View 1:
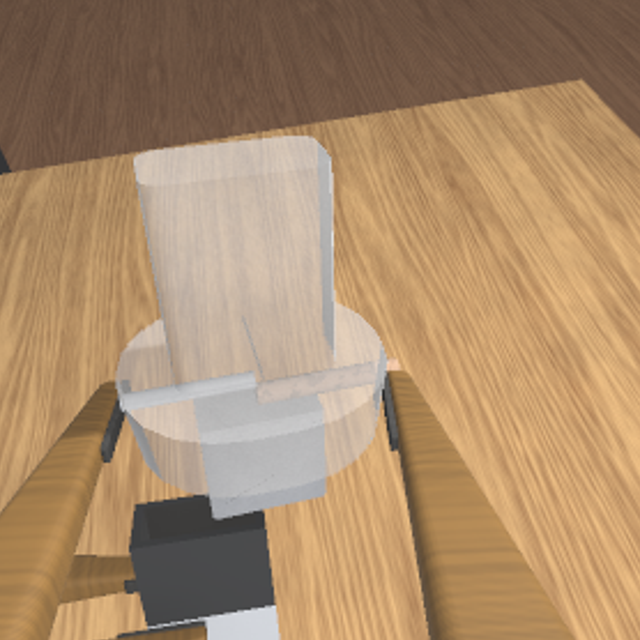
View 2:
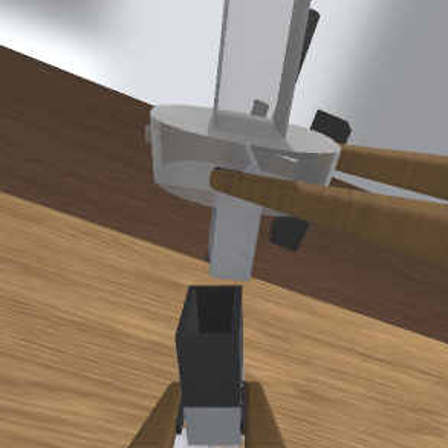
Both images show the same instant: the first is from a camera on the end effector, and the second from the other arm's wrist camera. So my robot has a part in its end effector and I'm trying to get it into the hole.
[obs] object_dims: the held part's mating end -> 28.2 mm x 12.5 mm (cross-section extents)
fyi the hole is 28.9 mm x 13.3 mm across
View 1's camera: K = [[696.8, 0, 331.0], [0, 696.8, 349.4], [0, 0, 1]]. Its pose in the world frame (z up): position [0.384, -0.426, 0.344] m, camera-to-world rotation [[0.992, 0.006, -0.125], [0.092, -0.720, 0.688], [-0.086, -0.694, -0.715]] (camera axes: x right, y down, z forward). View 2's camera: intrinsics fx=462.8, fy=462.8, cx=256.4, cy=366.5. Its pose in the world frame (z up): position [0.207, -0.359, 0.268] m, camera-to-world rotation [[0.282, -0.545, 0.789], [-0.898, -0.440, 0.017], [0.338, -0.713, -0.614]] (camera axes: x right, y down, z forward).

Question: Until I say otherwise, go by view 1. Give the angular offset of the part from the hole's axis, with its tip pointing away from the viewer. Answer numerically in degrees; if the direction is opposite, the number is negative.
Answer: +10
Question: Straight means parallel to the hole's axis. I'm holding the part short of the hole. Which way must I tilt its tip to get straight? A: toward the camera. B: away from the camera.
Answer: A
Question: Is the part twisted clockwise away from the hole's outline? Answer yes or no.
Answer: No
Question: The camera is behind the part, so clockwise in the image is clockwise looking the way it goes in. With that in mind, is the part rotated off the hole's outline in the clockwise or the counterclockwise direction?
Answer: It's rotated off in the counterclockwise direction.
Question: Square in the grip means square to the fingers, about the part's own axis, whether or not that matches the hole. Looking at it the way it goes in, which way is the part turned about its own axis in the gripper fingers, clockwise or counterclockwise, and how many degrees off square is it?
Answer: 13° counterclockwise
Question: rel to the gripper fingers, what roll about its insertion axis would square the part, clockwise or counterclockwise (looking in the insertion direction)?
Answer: clockwise
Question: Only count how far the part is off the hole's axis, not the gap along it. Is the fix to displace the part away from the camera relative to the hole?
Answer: Yes
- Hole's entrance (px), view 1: [198, 515]
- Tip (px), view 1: [266, 490]
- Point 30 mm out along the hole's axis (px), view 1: [181, 416]
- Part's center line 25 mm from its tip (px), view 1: [258, 414]
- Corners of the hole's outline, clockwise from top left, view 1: [143, 508], [252, 492], [255, 523], [139, 541]
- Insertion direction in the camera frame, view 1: [0.06, 0.90, 0.43]
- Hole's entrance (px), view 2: [211, 308]
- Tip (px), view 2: [227, 262]
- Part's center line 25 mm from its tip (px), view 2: [238, 185]
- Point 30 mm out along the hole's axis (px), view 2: [205, 211]
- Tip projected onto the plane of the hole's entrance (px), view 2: [228, 283]
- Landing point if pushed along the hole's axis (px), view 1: [269, 515]
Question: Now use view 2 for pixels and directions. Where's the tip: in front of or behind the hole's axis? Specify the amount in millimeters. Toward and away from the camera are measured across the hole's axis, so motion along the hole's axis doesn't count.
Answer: Behind, 17.6 mm
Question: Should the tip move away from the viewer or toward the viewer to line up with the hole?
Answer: Toward
